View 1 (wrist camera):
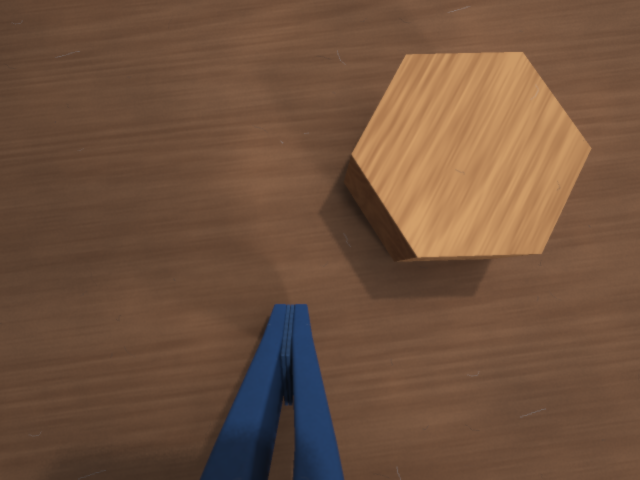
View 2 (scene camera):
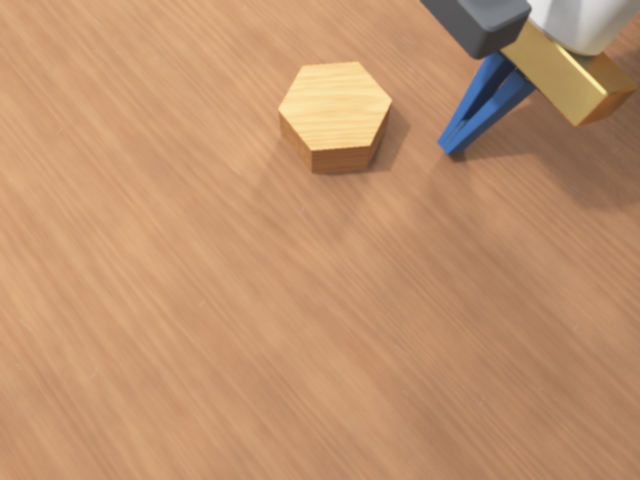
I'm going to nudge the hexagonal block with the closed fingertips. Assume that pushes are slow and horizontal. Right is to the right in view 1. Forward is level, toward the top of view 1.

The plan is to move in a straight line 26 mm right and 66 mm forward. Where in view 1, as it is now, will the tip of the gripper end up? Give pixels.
(356, 161)

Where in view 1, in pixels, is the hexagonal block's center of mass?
(451, 167)

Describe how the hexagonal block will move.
It slides, and turns clockwise by about 20° (seen from above).

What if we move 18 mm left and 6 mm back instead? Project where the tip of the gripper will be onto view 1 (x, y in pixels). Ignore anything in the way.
(244, 344)

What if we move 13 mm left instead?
(257, 327)

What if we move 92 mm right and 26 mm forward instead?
(525, 260)
